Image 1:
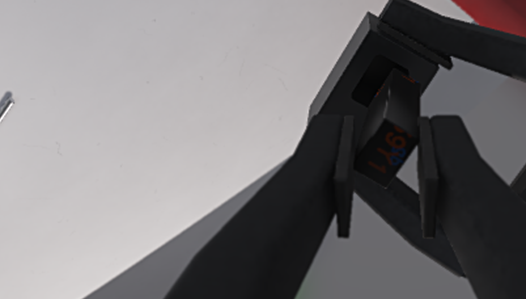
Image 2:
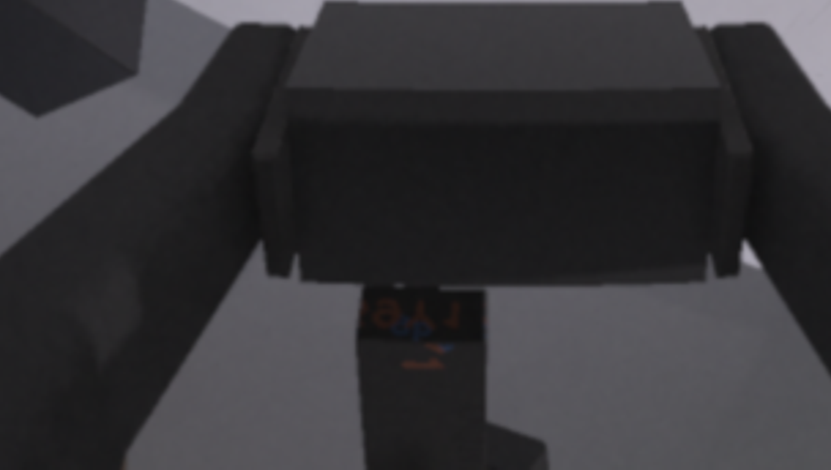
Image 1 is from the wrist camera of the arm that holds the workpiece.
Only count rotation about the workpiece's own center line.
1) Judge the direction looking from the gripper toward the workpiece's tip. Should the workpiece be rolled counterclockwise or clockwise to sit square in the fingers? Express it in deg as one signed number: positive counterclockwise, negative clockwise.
32
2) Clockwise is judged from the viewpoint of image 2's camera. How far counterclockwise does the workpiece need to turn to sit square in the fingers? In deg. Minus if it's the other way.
-32
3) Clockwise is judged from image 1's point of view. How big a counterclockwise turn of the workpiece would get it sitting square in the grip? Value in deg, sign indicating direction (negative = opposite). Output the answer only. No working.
32
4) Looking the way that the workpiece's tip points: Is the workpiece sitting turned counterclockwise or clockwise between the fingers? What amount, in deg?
32° clockwise
